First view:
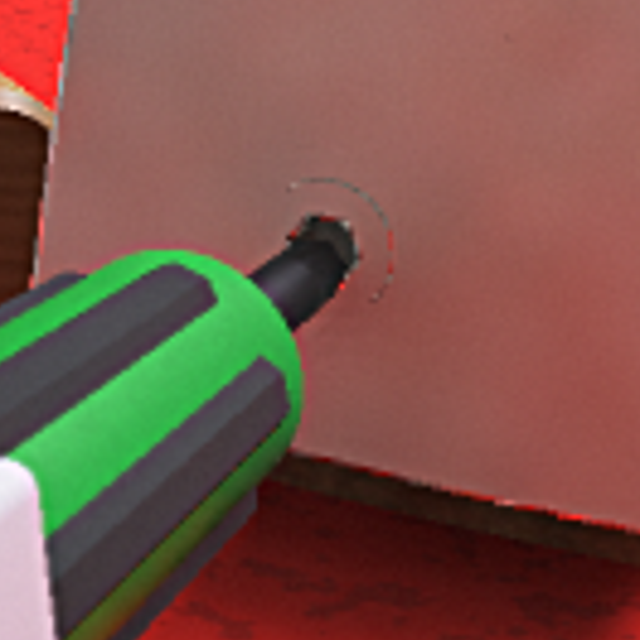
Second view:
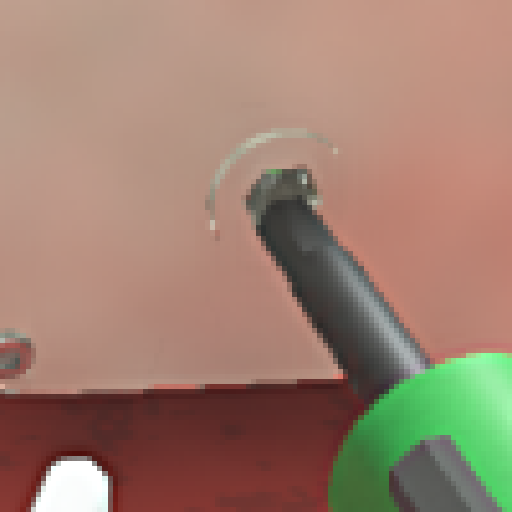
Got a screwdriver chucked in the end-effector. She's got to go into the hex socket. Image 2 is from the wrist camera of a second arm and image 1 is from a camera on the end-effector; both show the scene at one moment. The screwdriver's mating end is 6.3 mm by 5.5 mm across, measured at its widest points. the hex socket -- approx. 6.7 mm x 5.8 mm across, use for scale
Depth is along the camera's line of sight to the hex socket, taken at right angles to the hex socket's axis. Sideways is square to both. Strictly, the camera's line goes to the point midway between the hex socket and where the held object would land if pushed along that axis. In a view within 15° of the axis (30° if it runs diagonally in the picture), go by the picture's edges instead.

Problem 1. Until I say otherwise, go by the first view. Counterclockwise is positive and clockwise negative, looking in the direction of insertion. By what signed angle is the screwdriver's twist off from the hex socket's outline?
+12°

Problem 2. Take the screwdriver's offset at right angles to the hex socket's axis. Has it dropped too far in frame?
Yes

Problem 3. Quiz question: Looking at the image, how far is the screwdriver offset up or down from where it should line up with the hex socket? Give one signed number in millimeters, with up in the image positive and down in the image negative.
-1 mm
